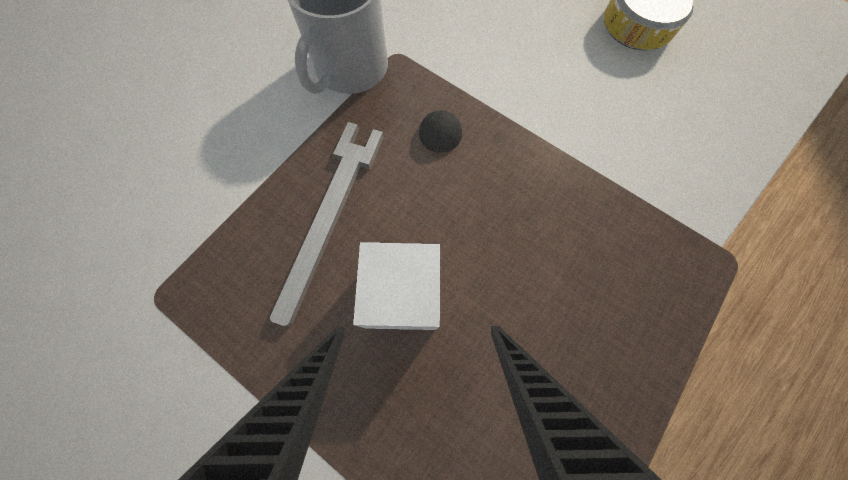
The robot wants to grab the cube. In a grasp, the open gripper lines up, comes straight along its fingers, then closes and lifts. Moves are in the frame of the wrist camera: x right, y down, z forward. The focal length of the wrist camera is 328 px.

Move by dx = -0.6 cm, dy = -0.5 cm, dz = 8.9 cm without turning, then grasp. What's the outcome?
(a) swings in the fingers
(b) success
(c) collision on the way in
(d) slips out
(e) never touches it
c
